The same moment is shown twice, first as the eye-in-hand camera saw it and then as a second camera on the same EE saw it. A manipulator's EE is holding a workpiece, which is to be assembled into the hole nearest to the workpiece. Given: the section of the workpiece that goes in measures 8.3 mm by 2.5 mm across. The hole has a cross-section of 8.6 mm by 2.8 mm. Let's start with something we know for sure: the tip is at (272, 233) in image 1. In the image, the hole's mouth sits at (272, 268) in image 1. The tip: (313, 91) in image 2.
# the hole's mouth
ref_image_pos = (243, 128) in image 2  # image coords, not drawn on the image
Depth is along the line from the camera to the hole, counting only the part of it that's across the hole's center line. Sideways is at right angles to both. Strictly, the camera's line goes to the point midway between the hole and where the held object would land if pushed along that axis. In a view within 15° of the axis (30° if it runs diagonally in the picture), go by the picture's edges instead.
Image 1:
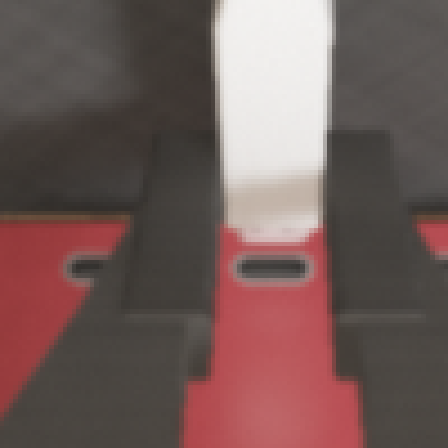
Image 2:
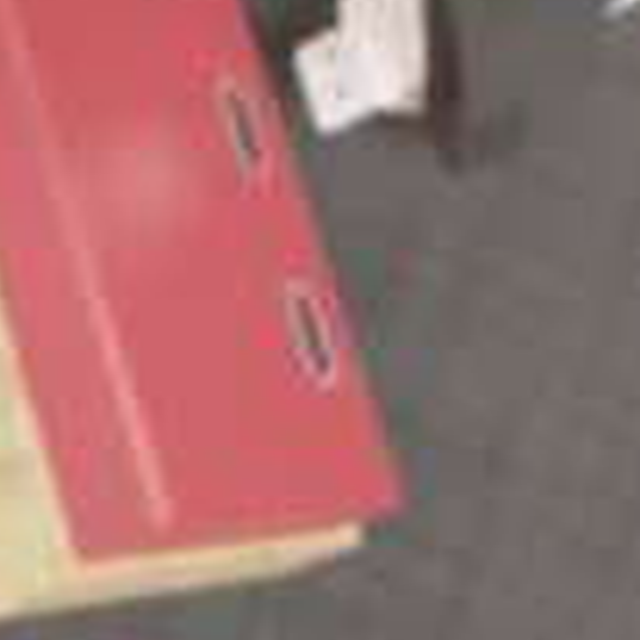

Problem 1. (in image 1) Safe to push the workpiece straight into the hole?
Yes. It's lined up and straight, so guide it straight in.
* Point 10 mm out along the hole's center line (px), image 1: (272, 225)
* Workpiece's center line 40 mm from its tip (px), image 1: (272, 19)
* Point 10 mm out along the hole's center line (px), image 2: (328, 83)
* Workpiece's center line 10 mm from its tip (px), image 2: (401, 43)
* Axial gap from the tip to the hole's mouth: 8 mm
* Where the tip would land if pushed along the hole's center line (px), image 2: (244, 128)
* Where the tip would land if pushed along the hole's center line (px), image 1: (272, 267)
